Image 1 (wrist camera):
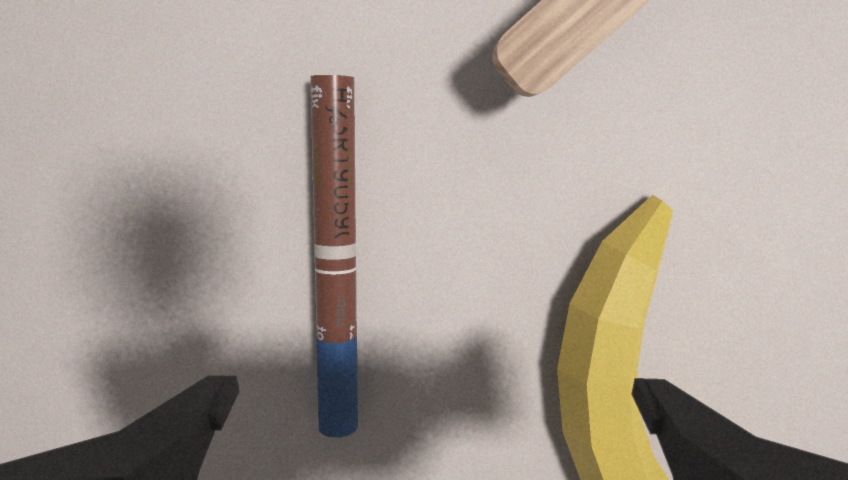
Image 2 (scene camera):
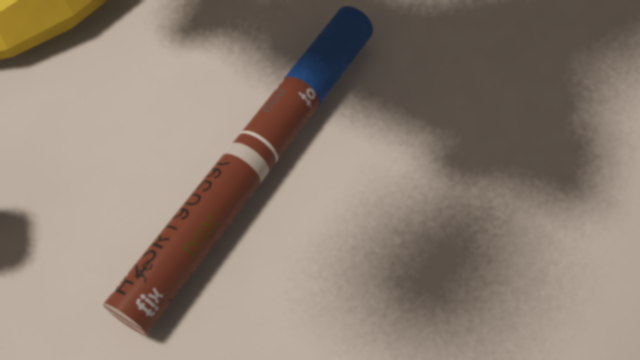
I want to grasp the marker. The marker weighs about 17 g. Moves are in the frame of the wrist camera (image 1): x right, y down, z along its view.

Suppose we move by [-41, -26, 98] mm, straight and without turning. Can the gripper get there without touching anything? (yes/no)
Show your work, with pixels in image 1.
Path of the gripper's tip: [434, 383] to [334, 263]
Height above the table: 88 mm to -13 mm
After 96 mm, a finger hits the table at [468, 278].
Answer: no

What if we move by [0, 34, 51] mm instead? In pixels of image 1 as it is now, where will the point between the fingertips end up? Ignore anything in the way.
[431, 443]

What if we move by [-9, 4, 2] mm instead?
[399, 398]

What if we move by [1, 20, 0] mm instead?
[437, 465]

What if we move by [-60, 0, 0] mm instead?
[197, 383]
